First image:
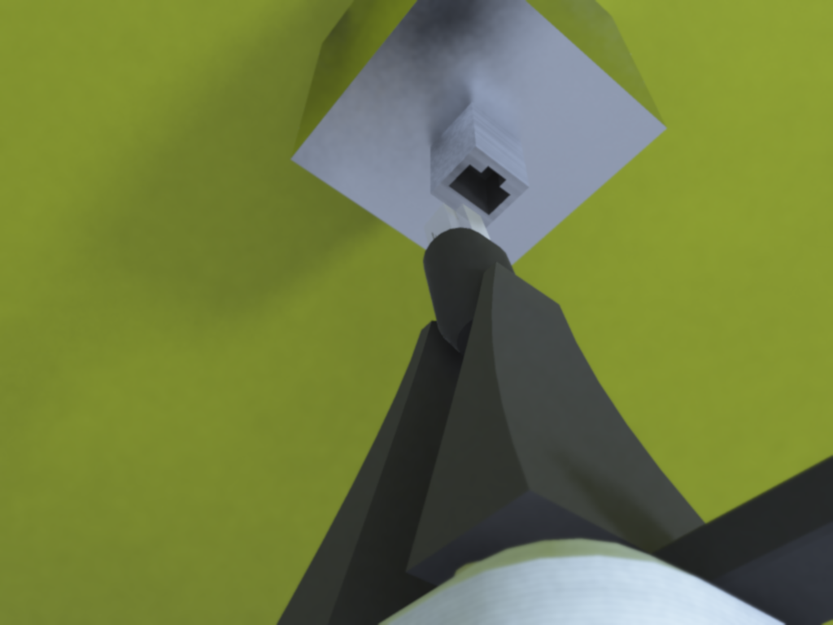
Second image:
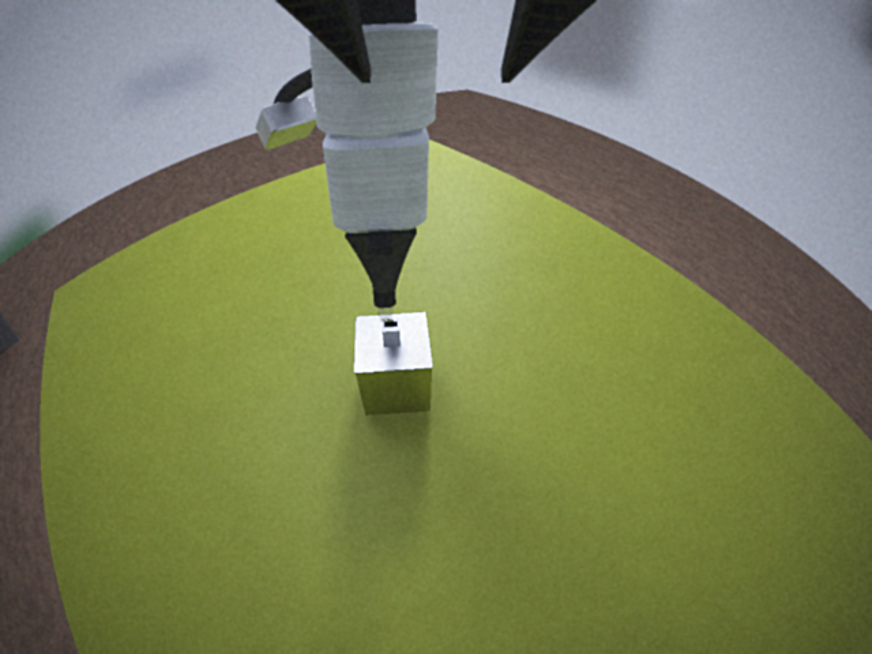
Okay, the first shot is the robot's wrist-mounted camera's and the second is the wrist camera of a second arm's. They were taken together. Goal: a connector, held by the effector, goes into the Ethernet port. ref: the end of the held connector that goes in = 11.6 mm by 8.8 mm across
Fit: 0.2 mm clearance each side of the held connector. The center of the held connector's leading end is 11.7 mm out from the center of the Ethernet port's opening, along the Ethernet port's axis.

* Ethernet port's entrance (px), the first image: x=479, y=190
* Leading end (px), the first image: x=454, y=228
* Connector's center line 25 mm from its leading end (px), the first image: x=475, y=290
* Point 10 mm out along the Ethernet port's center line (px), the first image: x=481, y=215
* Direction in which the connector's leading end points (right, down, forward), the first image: [-0.11, -0.54, 0.83]
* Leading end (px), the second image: x=386, y=319
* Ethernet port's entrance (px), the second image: x=390, y=324
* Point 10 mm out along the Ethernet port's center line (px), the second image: x=389, y=316
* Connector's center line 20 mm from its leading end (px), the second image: x=384, y=298
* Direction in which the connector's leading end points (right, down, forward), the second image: [-0.02, 0.81, 0.59]
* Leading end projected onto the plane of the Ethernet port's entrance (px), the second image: x=387, y=329
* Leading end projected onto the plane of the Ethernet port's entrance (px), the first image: x=453, y=198

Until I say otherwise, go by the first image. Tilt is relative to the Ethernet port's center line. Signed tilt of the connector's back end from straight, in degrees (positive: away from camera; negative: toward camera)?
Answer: -7°

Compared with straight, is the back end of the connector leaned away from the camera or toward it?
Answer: Toward the camera

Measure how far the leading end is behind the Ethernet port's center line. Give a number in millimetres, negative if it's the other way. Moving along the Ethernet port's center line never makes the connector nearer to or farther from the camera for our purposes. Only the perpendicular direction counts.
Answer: 2

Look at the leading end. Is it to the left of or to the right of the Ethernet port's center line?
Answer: Left

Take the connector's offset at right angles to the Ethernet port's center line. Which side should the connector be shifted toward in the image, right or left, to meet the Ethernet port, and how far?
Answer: Right, 6 mm

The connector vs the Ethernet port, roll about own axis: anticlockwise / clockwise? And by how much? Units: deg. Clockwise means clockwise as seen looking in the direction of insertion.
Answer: 0°

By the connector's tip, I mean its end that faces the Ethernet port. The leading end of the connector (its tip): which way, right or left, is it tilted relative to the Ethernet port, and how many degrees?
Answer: Left, 8°

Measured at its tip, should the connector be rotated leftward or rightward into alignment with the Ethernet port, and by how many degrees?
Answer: Rightward, 8°
